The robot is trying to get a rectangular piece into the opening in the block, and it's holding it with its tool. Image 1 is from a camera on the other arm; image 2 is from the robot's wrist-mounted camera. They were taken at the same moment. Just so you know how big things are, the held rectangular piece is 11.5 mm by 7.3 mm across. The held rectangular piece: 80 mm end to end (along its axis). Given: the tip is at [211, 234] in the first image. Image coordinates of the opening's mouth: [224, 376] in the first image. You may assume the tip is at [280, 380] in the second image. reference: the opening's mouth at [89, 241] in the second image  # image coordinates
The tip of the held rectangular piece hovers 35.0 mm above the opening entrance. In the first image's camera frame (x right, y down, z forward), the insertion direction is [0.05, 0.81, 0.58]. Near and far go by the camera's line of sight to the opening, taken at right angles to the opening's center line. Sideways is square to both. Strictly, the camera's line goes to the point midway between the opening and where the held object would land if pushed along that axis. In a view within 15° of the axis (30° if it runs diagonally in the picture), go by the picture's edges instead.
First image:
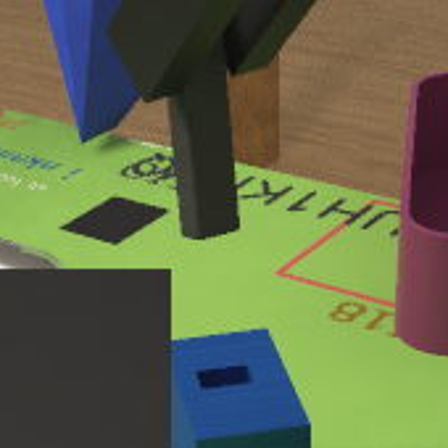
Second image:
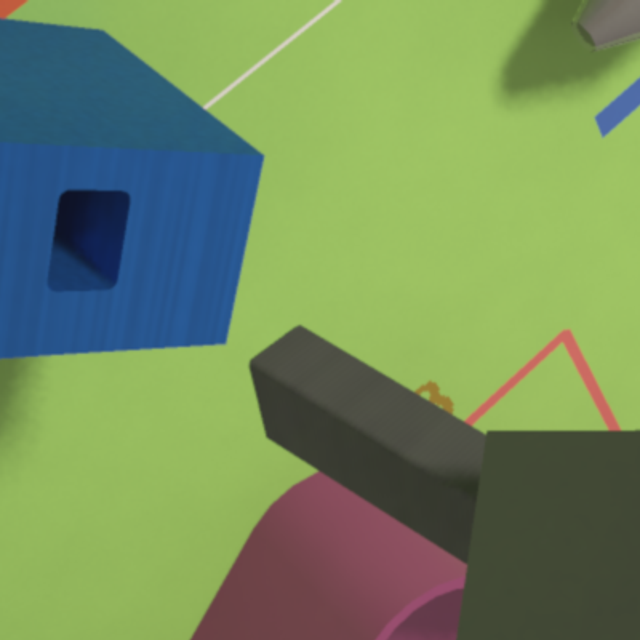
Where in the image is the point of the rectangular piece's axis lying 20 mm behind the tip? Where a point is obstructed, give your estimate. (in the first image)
[202, 141]

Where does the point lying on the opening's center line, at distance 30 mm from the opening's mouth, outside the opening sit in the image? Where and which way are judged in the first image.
[220, 260]

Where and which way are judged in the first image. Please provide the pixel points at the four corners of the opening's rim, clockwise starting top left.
[195, 371], [247, 364], [254, 382], [201, 389]

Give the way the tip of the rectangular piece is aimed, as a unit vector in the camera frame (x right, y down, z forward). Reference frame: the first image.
[0.10, 0.92, 0.38]

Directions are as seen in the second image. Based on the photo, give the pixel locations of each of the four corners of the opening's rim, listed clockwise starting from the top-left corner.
[59, 189], [132, 190], [116, 290], [45, 292]

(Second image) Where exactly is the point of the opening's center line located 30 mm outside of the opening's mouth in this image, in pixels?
[224, 370]

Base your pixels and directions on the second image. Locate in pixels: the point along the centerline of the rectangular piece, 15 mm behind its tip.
[390, 447]

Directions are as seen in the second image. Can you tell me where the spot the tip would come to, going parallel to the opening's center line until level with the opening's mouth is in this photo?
[118, 230]

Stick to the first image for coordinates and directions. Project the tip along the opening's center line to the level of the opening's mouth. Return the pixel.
[216, 370]

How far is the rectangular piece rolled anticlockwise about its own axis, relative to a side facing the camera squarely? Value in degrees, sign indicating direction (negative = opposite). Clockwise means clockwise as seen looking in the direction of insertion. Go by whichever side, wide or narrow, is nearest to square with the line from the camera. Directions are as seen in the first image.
35

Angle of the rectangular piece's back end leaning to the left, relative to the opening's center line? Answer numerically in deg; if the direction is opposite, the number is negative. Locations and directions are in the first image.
3

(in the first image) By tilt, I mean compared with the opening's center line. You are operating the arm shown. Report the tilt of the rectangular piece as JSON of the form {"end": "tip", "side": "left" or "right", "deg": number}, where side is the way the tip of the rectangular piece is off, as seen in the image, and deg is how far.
{"end": "tip", "side": "right", "deg": 3}

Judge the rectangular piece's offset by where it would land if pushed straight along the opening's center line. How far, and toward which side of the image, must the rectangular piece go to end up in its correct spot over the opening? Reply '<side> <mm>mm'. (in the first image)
right 2mm

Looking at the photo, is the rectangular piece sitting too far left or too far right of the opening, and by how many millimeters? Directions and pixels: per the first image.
Too far left, 2 mm

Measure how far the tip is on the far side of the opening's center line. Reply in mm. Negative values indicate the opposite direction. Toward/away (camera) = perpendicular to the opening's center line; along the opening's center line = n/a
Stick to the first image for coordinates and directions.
3

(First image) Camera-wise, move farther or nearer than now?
Nearer

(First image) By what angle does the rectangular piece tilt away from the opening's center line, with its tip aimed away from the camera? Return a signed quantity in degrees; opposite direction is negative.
-13

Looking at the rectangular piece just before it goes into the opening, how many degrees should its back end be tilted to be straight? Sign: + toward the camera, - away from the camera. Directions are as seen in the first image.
+13°

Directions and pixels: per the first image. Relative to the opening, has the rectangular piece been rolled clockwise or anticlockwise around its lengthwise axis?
anticlockwise

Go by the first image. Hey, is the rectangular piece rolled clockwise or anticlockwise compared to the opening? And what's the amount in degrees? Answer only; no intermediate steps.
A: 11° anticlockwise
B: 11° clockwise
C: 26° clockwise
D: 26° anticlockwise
D
